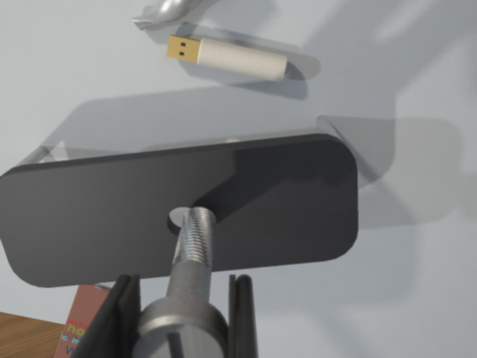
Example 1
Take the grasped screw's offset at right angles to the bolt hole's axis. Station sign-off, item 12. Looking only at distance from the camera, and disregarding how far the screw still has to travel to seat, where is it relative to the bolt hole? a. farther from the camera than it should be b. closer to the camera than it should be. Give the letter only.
b
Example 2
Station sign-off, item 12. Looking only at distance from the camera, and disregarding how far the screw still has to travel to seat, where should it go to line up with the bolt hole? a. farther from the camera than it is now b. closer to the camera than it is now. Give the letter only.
a
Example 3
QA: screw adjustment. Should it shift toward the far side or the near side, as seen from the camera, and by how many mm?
Far side, 4 mm
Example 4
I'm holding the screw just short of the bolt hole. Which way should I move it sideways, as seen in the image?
Left.
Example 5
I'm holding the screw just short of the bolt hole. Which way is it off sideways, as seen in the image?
Right.
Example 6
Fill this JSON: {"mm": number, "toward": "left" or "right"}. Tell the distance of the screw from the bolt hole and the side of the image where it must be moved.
{"mm": 6, "toward": "left"}
